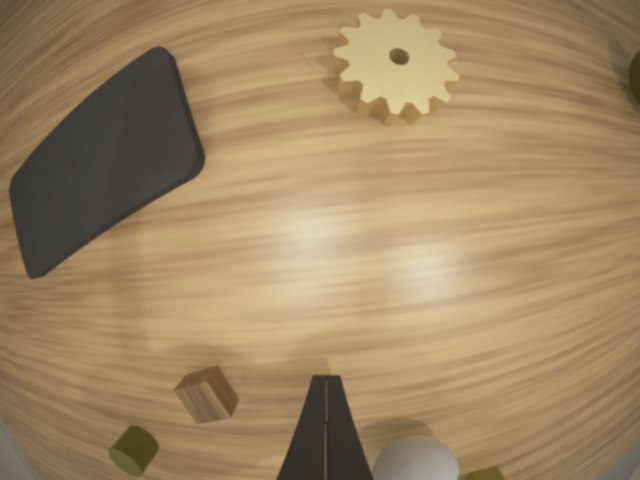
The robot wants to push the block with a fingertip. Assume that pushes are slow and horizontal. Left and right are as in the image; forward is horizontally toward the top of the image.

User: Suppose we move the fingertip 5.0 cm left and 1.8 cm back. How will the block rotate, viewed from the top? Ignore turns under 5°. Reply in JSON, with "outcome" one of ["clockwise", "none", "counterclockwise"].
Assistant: {"outcome": "clockwise"}
